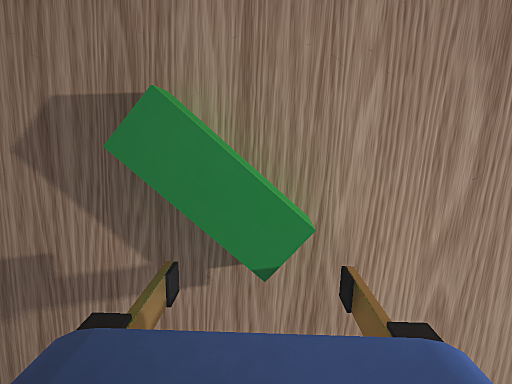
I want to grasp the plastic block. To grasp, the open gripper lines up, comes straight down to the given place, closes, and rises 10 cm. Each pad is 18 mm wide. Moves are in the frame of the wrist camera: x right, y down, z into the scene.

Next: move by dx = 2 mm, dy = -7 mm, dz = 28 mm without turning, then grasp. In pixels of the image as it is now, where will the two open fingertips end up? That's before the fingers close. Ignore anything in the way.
(193, 252) and (330, 256)

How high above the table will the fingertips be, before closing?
9 mm

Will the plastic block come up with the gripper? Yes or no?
No
